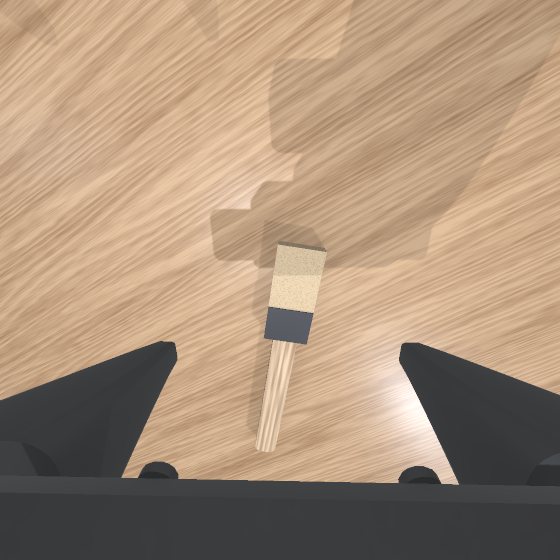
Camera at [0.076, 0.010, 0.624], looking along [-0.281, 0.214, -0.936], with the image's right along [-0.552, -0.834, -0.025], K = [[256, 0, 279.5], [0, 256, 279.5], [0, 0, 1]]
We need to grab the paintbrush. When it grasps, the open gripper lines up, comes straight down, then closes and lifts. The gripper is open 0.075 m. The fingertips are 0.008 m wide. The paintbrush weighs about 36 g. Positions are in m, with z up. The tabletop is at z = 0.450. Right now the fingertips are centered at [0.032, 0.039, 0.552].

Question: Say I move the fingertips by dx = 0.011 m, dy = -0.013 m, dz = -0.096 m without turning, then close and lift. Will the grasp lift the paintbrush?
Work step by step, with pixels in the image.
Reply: Open fingertips: [237, 243] and [350, 242]
Their height above the table: 0.006 m
Way in: clear.
The fingers overlap it by 0.006 m from their tips.
They only catch its edge, so the first finger pushes it aside.
Answer: No
